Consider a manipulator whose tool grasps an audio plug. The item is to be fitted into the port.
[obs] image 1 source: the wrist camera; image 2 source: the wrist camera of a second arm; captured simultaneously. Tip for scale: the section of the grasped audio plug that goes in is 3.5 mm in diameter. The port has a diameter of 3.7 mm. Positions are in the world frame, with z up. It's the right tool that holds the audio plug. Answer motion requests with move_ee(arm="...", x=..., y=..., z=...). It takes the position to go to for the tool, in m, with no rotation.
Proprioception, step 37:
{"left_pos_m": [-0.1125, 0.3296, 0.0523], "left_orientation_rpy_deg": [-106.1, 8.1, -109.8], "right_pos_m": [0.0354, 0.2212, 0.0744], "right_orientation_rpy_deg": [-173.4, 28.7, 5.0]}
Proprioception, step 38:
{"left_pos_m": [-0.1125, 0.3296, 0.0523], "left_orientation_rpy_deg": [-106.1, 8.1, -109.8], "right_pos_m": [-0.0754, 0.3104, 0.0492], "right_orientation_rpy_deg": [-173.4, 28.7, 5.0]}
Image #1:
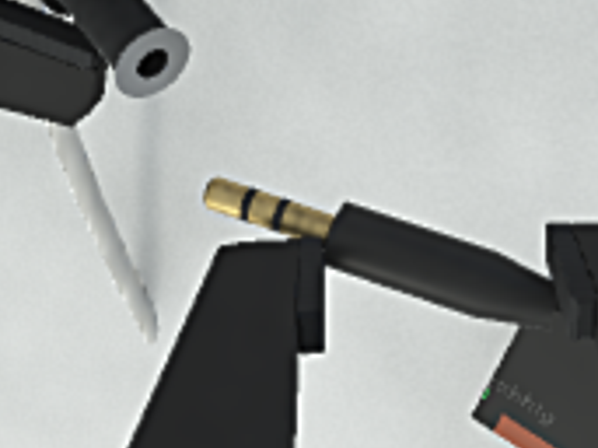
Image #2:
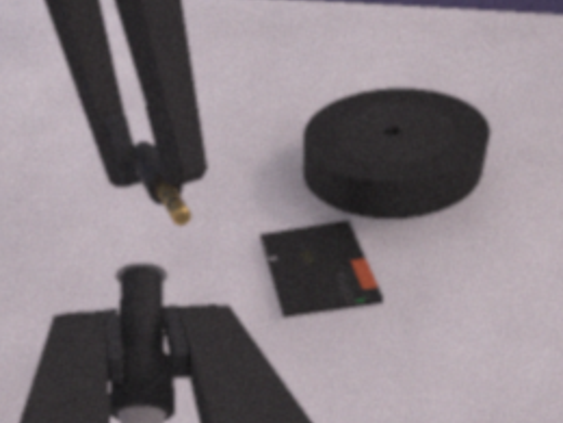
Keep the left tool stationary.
move_ee(arm="left", x=-0.1125, y=0.3296, z=0.0523)
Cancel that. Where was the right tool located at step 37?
[0.0354, 0.2212, 0.0744]
